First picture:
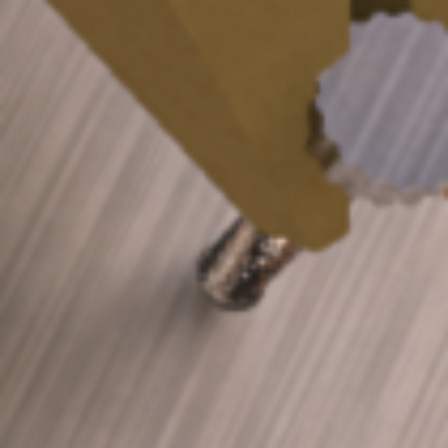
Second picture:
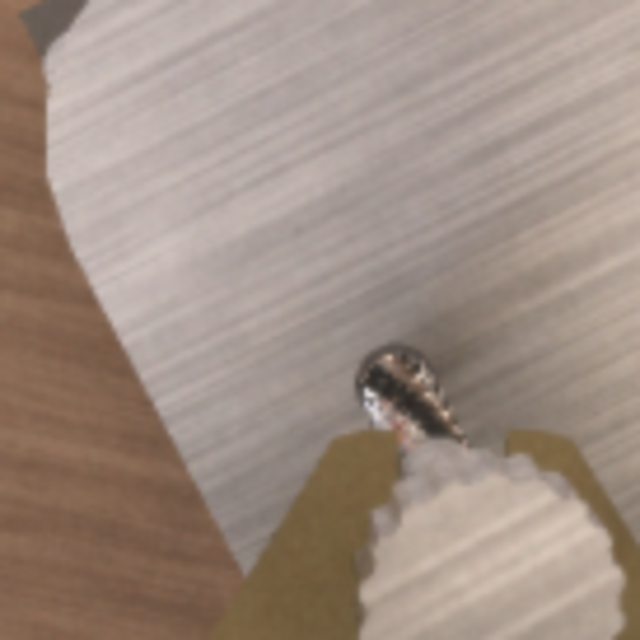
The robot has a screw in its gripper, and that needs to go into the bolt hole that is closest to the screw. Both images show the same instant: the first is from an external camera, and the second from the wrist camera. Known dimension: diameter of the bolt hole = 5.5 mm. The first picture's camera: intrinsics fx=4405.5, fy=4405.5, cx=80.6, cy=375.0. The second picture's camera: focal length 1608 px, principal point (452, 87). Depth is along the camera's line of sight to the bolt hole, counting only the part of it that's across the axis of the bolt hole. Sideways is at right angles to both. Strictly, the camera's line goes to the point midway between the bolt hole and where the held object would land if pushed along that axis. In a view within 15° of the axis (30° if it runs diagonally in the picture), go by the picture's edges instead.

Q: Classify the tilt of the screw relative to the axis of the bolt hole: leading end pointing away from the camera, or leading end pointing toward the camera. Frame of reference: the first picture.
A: Away
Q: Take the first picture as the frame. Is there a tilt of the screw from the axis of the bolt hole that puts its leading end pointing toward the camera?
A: No
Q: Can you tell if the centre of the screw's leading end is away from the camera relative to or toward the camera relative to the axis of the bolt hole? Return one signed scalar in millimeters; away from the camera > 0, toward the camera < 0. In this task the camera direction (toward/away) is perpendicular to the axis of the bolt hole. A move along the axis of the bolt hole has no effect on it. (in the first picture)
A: 0.0
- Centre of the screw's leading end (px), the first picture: (231, 272)
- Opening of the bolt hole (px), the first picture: (231, 276)
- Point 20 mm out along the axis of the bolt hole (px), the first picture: (347, 172)
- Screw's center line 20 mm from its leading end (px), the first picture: (316, 188)
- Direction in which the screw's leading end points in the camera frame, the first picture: [-0.25, 0.26, 0.93]
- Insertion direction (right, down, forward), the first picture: [-0.36, 0.34, 0.87]
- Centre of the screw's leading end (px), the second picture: (396, 388)
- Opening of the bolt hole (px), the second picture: (395, 383)
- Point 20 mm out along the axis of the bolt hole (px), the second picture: (383, 474)
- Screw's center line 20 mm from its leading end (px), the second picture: (436, 478)
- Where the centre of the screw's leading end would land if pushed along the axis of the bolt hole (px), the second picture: (397, 386)
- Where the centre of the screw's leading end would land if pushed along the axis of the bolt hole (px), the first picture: (228, 275)
